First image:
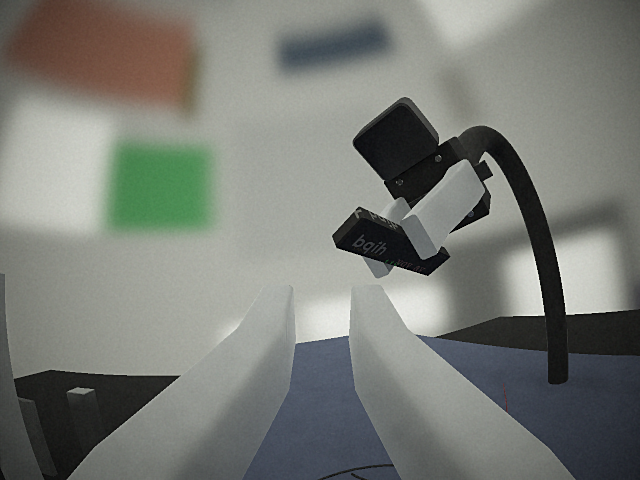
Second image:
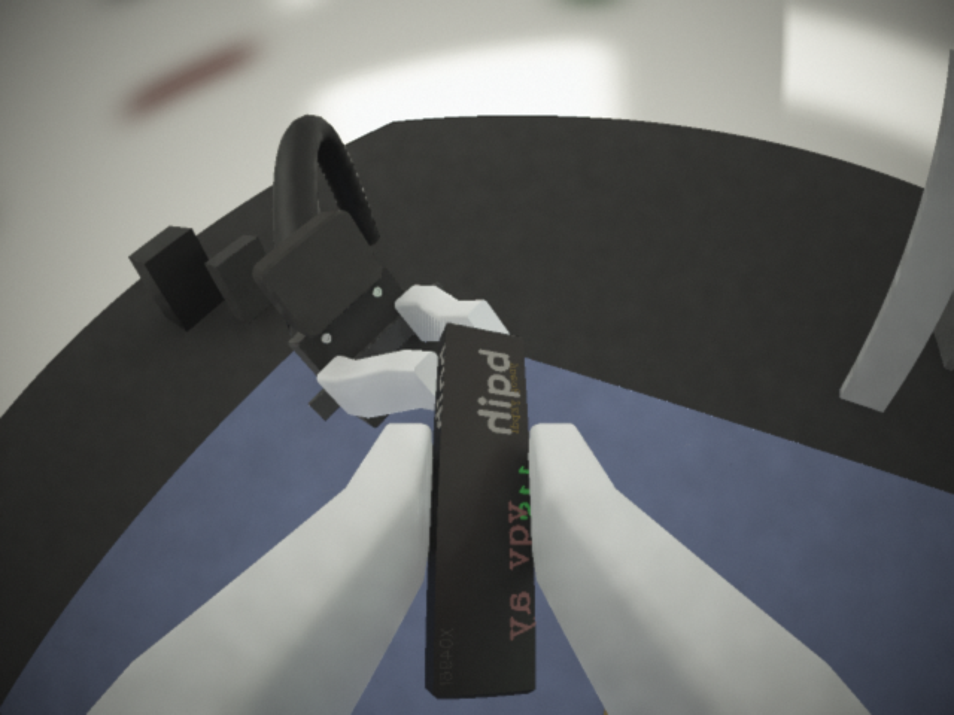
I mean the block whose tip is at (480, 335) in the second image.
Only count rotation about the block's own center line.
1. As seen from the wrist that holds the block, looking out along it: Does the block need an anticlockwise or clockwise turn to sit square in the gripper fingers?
Anticlockwise

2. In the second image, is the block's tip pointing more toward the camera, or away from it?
Away

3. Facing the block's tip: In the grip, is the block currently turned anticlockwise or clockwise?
Anticlockwise

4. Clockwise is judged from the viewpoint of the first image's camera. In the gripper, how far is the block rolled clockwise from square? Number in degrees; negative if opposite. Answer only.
-18
